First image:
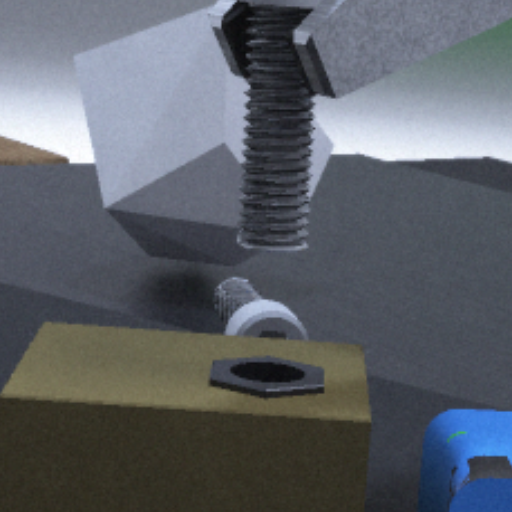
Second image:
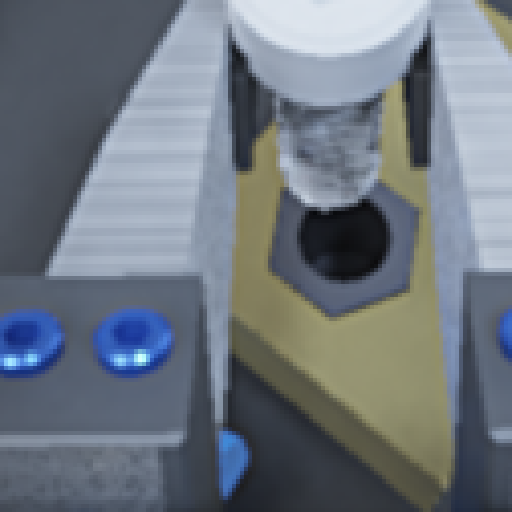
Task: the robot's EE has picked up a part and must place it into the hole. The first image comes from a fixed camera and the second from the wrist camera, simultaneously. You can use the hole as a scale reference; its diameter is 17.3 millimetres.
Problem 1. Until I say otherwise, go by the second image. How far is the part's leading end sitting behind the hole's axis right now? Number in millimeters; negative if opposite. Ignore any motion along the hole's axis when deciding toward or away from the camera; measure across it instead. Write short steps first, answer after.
The second image: bottom at x=329, y=164, hole at x=344, y=237
The first image: bottom at x=272, y=246, hole at x=267, y=372
Let g be the gap along the axis, d the offset away from the second image's camera, and s the offset to the right in the second image
s ≈ -2.5 mm
In the second image it looks 11.8 mm out along the axis: 0.31 g + 0.95 d + 0.02 s = 11.8
In the first image it looks 27.8 mm out along the axis: 0.96 g - 0.16 d + 0.21 s = 27.8
Solving: g = 30.0 mm, d = 2.7 mm
So: 2.7
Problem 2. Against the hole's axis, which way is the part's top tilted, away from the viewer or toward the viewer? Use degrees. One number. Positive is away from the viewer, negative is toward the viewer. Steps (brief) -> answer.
Bottom at x=329, y=164
50 mm back along its center line: x=328, y=23
If it were straight, that would be at x=327, y=23
The difference has a component of 0.0 px away from the viewer
At about 6.95 px/mm, that's 0.0 / 6.95 = 0.0 mm
Its top leans asin(0.0 / 50) = 0° that way
So: 0
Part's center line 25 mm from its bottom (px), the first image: x=278, y=131
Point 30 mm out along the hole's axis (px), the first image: x=275, y=242
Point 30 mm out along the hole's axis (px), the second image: x=345, y=179
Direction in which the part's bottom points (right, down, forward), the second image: [0.02, 0.44, 0.90]
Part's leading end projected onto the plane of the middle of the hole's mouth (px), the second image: x=330, y=222
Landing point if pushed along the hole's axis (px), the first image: x=264, y=376
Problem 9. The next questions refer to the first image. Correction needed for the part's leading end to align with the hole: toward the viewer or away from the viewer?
Away
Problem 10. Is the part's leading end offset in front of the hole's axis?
Yes
